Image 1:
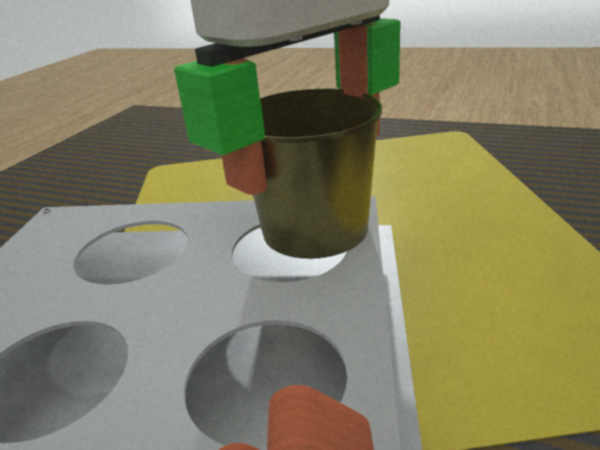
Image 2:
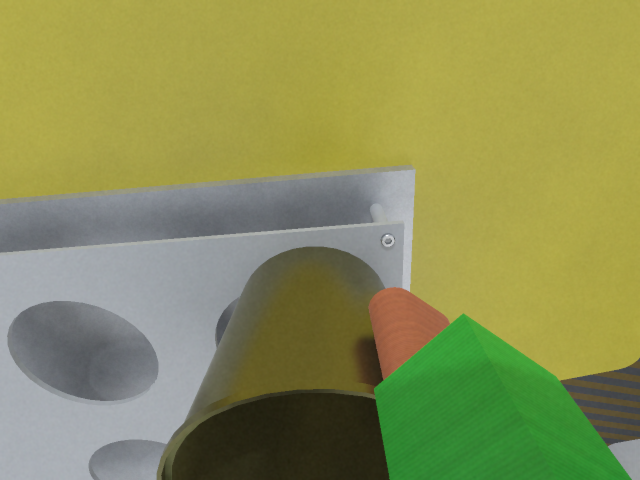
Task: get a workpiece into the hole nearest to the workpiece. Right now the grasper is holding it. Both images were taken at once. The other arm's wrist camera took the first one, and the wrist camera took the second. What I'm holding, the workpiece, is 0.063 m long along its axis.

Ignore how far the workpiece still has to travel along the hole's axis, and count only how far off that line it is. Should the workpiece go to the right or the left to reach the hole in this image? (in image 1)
The left
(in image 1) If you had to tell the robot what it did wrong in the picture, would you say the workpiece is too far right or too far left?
I'd say it's too far right.
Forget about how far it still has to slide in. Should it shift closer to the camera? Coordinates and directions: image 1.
Yes
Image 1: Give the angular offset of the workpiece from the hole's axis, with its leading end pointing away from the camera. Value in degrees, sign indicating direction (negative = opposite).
0
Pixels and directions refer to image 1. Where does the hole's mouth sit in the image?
[289, 246]
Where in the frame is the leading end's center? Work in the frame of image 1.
[315, 228]
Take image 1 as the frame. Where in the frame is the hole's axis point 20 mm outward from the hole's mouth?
[285, 211]
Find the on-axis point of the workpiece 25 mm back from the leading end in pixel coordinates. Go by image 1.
[311, 185]
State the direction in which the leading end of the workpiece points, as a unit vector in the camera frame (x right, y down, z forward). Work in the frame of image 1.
[0.08, 0.86, 0.51]
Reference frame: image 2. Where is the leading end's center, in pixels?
[314, 309]
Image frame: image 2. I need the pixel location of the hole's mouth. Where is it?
[288, 343]
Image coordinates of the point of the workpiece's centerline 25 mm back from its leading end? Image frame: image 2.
[315, 361]
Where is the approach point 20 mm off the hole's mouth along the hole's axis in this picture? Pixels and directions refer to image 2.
[284, 385]
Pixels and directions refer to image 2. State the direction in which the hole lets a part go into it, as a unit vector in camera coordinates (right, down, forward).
[-0.02, -0.47, 0.88]
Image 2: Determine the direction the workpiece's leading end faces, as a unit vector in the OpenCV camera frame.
[-0.02, -0.47, 0.88]
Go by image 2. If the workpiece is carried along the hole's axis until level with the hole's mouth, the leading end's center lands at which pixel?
[314, 309]
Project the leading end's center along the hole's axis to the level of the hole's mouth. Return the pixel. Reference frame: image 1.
[315, 228]
